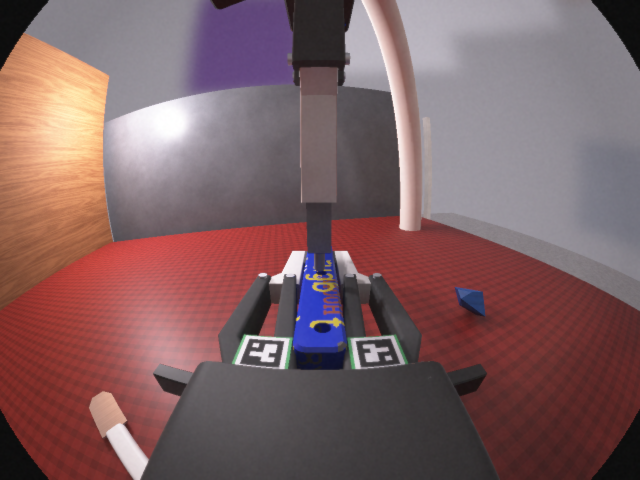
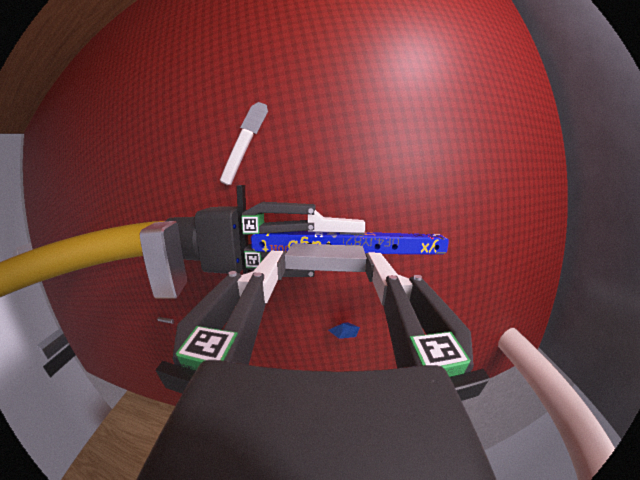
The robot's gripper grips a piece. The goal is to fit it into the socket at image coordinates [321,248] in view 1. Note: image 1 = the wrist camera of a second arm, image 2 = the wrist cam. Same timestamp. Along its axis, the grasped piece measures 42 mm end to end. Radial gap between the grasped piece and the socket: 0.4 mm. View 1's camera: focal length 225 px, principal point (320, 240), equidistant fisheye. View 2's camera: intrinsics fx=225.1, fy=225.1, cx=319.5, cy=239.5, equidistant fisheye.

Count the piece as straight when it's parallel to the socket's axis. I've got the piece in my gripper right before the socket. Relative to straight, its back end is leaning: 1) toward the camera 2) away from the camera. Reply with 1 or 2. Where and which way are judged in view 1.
1

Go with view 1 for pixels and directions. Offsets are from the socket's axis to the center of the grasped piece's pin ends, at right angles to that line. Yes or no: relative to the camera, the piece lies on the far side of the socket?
No

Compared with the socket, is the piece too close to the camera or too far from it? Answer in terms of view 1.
Too close

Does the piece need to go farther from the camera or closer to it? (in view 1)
Farther from the camera, by 23.4 mm.
